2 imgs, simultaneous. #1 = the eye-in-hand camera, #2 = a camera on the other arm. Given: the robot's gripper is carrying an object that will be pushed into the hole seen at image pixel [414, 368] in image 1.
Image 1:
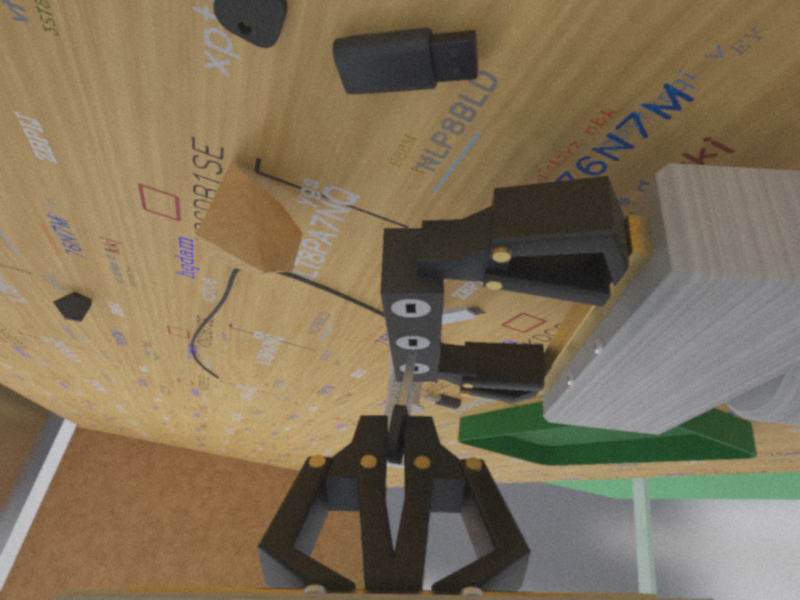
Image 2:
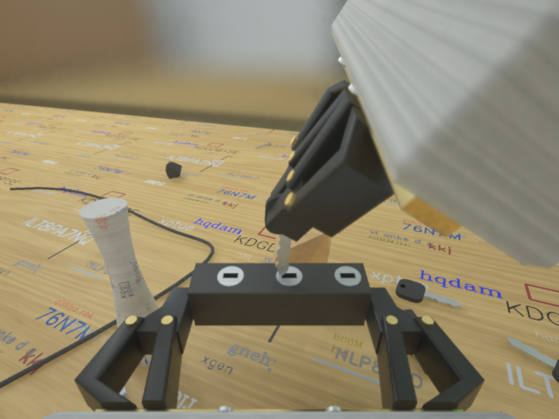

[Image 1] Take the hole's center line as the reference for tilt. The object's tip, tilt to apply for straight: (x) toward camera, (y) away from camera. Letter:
x
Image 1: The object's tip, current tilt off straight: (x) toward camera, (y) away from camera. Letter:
y
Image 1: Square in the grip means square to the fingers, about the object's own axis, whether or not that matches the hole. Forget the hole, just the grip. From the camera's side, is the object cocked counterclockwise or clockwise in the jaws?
counterclockwise
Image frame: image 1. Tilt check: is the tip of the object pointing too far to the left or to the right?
right
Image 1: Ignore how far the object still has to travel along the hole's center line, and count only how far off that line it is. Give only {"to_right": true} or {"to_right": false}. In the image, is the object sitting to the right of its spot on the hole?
{"to_right": false}
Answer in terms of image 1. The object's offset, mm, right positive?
-1 mm
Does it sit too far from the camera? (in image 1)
No.
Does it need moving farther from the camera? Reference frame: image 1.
Yes.
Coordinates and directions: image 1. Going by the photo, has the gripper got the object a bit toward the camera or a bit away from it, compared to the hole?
A bit toward the camera, 24 mm.
